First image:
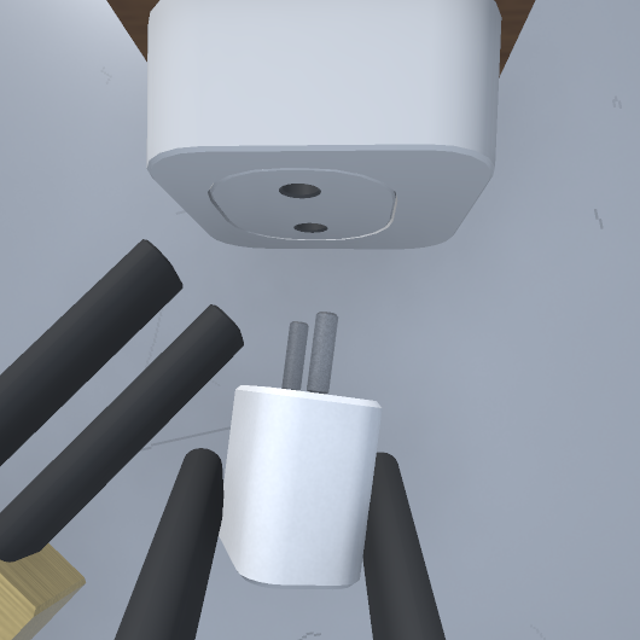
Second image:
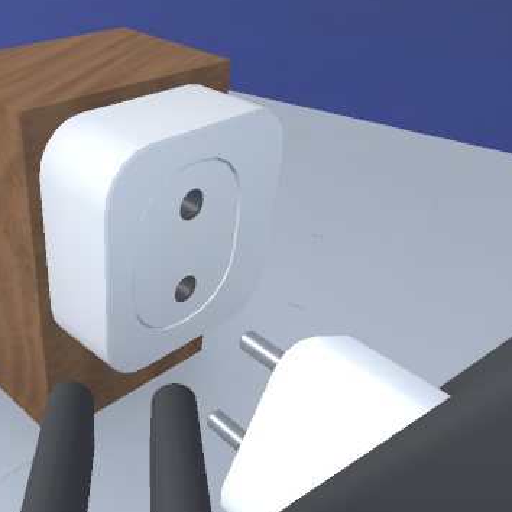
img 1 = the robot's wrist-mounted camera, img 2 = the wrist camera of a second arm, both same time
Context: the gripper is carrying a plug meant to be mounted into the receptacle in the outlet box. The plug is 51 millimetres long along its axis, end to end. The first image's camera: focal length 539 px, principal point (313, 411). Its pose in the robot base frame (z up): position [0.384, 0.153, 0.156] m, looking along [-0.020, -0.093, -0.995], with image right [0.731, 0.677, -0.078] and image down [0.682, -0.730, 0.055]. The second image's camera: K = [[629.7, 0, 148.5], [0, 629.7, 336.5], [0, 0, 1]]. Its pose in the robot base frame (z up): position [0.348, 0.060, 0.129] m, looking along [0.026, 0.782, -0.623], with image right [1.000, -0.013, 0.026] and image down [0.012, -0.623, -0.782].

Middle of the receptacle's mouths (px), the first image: (306, 211)
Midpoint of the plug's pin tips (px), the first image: (312, 318)
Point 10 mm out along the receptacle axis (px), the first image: (304, 273)
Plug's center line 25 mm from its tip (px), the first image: (297, 436)
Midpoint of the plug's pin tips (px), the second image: (228, 379)
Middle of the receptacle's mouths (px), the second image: (188, 249)
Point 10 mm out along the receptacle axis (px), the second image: (226, 270)
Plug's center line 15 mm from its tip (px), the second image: (281, 420)
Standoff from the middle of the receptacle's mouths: 14.6 mm
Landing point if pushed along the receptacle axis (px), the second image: (179, 345)
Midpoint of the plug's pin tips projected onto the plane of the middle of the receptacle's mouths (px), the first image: (314, 248)
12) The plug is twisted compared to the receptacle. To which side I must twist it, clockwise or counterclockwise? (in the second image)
Counterclockwise
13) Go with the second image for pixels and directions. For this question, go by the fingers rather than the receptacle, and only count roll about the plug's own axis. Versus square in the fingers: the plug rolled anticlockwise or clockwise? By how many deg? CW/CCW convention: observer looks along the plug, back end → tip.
17° clockwise
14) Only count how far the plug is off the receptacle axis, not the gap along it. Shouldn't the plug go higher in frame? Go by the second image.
Yes
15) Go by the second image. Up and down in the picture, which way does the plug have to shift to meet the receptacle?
Up
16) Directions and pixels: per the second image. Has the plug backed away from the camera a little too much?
Yes
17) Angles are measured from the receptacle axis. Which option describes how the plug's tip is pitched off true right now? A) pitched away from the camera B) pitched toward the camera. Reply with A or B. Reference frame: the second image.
A
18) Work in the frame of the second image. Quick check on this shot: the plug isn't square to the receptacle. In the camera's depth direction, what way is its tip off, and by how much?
Away from the camera, 6°
